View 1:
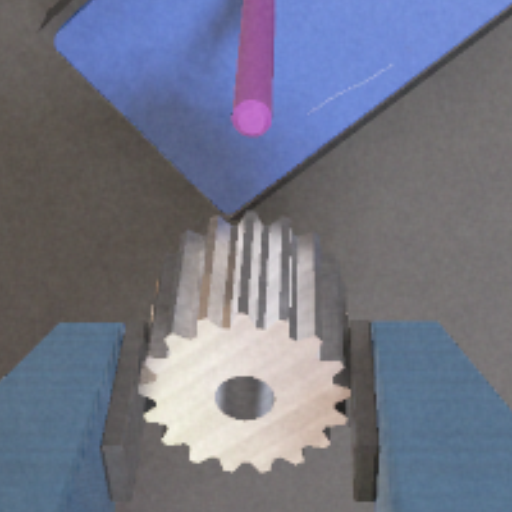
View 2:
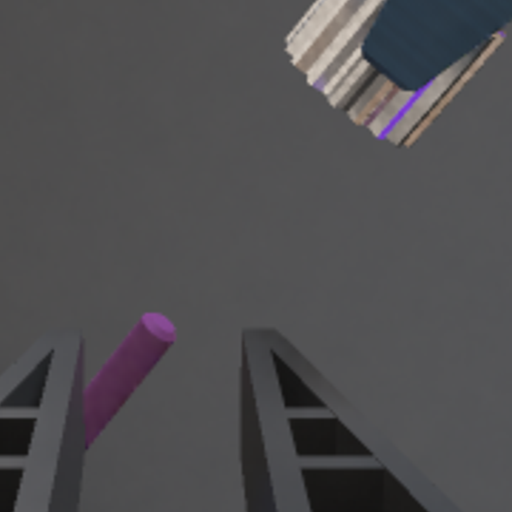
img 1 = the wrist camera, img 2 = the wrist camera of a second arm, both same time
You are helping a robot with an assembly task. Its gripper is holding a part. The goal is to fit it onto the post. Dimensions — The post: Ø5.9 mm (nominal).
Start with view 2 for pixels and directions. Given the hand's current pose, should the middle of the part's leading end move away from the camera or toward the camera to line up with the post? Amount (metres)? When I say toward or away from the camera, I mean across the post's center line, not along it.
toward, 0.0012 m

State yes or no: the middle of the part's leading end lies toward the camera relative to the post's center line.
no

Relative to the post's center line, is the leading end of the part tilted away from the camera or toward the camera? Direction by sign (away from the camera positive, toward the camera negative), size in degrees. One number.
+1
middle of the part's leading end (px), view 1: [251, 291]
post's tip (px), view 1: [251, 121]
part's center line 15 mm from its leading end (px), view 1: [246, 377]
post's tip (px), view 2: [163, 322]
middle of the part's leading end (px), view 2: [349, 91]
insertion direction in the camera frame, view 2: [-0.57, 0.72, 0.40]
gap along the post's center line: 0.0427 m
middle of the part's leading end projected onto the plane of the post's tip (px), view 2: [166, 320]
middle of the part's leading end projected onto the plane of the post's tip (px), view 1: [260, 123]
